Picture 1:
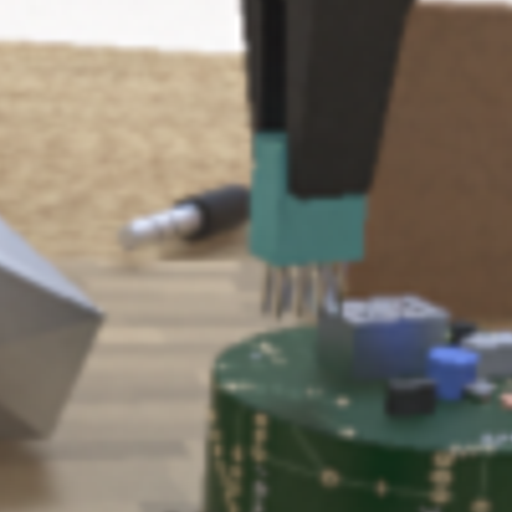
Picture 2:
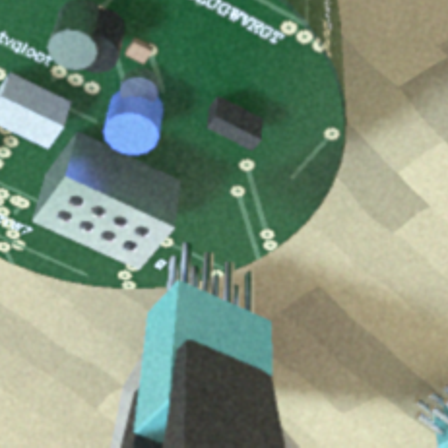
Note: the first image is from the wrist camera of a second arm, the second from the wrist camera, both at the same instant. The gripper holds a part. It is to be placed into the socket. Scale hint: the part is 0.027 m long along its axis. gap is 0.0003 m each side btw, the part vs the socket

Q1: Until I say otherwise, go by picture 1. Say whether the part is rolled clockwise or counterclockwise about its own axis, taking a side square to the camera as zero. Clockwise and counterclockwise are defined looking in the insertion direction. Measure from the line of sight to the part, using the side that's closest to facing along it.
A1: Counterclockwise
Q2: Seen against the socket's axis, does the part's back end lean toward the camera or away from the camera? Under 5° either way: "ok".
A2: ok
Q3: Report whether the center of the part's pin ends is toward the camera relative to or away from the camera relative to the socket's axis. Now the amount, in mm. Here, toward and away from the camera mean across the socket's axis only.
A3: Toward, 11.4 mm
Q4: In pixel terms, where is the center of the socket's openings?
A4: (384, 309)
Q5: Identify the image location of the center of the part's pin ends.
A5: (302, 313)
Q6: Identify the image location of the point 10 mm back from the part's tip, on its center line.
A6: (306, 247)
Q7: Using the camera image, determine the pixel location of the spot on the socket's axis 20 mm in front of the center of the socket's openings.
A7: (394, 182)
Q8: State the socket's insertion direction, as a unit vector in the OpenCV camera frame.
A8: [-0.08, 0.99, 0.15]
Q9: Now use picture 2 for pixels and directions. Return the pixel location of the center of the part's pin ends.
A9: (212, 266)
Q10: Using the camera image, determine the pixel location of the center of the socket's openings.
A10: (103, 224)
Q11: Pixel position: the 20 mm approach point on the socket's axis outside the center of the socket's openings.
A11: (79, 341)
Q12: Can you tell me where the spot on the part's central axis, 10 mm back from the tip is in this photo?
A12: (209, 324)
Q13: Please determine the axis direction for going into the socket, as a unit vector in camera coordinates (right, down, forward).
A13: [0.03, -0.54, 0.84]
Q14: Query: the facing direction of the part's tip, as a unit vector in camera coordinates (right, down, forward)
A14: [0.00, -0.56, 0.83]
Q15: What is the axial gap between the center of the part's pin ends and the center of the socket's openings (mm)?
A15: 1.3 mm
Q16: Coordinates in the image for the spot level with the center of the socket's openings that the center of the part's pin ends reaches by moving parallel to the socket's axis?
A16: (213, 259)
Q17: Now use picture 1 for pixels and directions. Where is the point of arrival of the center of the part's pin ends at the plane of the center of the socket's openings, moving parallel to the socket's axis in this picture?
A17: (302, 321)
